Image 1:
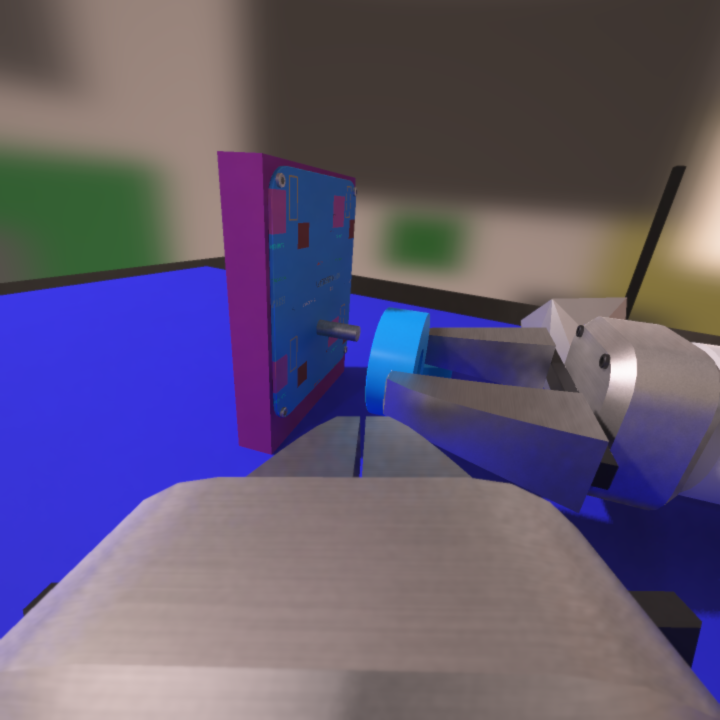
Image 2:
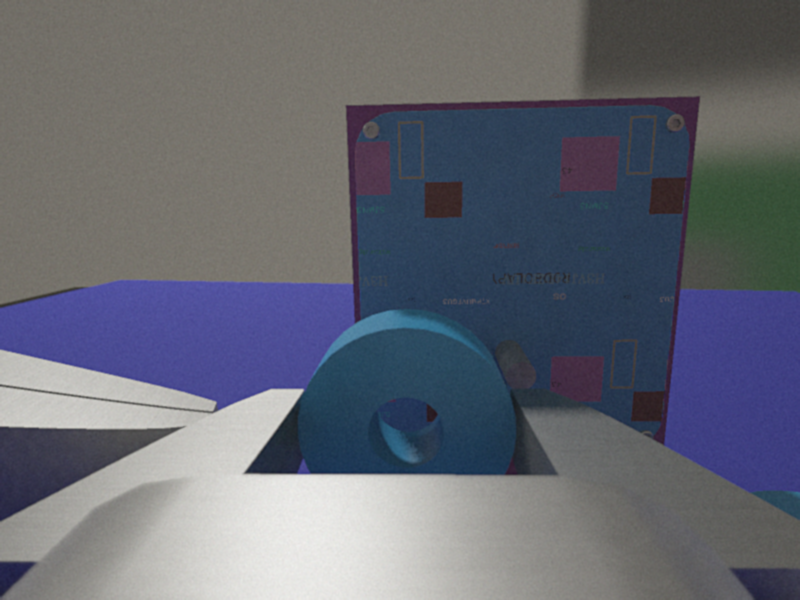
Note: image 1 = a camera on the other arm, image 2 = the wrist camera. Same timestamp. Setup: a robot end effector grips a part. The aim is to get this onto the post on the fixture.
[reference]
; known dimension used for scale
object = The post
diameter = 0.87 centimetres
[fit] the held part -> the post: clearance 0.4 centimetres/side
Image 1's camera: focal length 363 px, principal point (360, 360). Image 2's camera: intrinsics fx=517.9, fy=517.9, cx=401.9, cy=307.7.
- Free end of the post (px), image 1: (358, 334)
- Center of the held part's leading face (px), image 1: (380, 360)
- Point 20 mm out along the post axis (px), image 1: (394, 340)
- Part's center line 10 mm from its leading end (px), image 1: (402, 364)
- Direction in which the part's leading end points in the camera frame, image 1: [-0.95, -0.18, 0.25]
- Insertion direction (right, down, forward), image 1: [-0.95, -0.18, 0.25]
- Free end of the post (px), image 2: (521, 376)
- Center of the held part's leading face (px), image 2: (408, 401)
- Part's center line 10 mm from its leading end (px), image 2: (407, 418)
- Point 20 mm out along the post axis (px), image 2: (536, 404)
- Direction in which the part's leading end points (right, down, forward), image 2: [0.04, -0.22, 0.97]
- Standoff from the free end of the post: 20.8 mm
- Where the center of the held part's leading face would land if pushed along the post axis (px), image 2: (409, 372)
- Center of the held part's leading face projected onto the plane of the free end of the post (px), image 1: (337, 352)

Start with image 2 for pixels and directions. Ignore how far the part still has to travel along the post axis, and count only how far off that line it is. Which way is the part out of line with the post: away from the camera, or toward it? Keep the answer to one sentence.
It is out of line toward the camera.

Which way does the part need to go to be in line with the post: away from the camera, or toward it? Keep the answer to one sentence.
It needs to go away from the camera.

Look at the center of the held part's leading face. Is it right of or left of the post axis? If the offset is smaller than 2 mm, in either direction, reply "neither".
Left

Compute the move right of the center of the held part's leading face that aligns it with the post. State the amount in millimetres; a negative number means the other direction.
30.9

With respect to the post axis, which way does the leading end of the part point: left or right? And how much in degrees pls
0.0°

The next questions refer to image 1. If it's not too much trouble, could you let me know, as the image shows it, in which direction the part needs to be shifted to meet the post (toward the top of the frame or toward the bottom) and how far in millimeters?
Toward the top of the frame, 10.7 mm

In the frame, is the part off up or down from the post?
down
